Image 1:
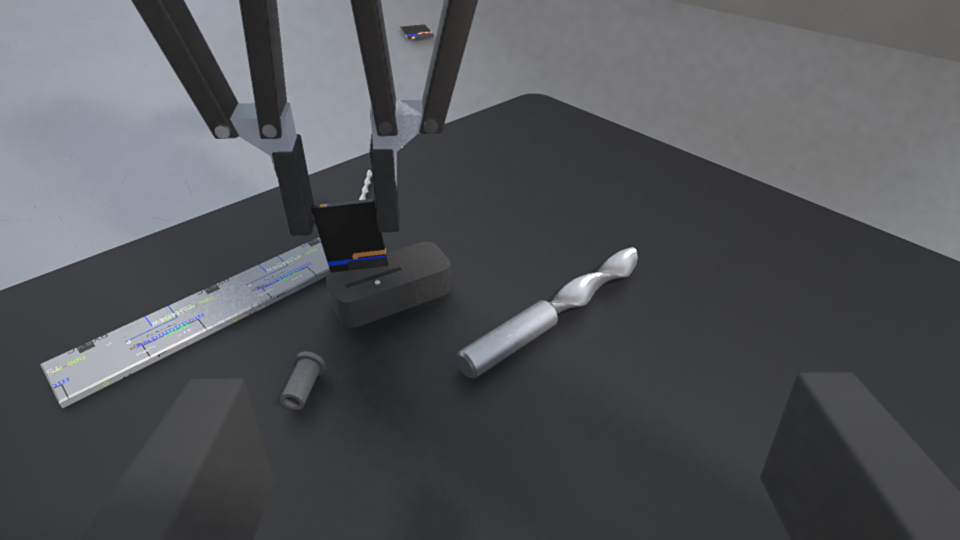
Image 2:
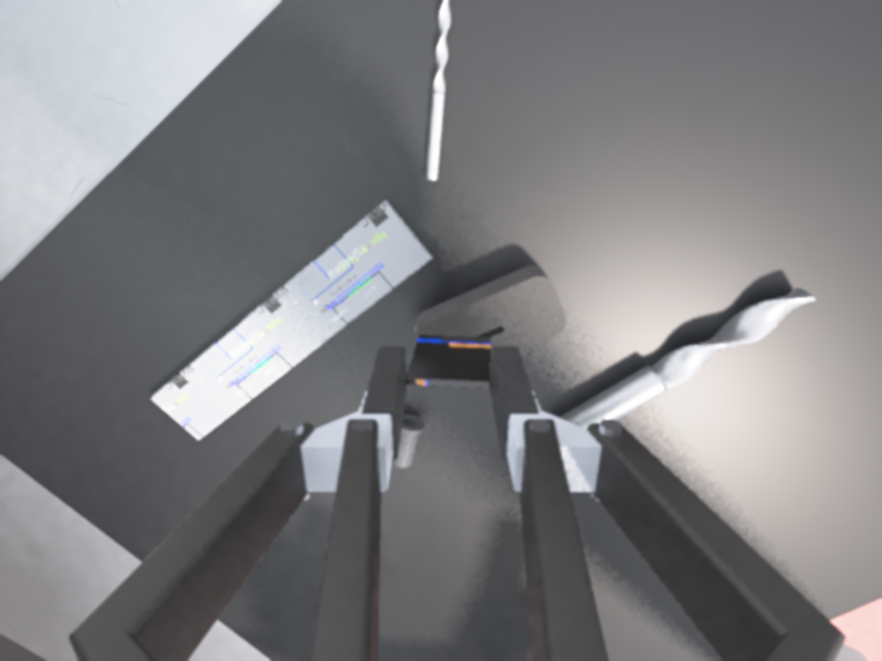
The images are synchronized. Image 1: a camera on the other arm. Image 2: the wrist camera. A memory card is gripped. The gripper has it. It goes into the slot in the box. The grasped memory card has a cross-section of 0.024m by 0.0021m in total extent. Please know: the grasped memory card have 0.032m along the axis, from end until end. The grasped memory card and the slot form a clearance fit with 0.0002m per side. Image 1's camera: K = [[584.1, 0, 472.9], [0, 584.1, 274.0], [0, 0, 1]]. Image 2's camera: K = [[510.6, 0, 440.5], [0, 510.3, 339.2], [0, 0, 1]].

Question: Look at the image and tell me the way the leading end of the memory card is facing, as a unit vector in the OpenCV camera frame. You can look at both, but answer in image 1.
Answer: [0.08, 0.76, 0.64]
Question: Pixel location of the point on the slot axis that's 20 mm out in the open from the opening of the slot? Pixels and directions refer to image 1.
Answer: x=368, y=238
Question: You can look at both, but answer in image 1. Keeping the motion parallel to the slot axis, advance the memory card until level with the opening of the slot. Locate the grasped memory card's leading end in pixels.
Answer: x=360, y=273
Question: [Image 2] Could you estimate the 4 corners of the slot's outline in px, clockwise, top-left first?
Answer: x=437, y=352, x=502, y=325, x=505, y=331, x=440, y=358
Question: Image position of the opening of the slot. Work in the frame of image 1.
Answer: x=373, y=277
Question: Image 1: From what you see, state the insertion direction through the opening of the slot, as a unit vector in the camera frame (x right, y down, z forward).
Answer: [-0.01, 0.77, 0.63]
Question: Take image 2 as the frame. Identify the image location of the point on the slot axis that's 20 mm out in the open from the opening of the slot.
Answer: x=473, y=367
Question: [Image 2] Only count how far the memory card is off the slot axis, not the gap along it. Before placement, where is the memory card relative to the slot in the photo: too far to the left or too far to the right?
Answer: It's too far to the left.
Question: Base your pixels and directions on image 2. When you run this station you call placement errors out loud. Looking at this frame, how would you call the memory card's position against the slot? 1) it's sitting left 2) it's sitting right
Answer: 1
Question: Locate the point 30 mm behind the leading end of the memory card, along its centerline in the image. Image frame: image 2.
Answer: x=447, y=380
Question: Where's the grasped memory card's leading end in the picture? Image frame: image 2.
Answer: x=454, y=338
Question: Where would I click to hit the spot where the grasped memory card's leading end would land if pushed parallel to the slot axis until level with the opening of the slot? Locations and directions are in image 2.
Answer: x=454, y=335
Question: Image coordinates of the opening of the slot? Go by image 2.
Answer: x=470, y=342
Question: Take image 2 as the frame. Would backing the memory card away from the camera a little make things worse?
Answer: No
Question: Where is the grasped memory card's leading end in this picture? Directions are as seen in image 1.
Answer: x=359, y=268
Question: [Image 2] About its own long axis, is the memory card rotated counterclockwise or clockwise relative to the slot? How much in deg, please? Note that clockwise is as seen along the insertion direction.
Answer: Clockwise, 25 degrees
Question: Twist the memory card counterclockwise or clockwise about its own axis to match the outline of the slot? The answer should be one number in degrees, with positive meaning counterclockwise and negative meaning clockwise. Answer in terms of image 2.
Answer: +25
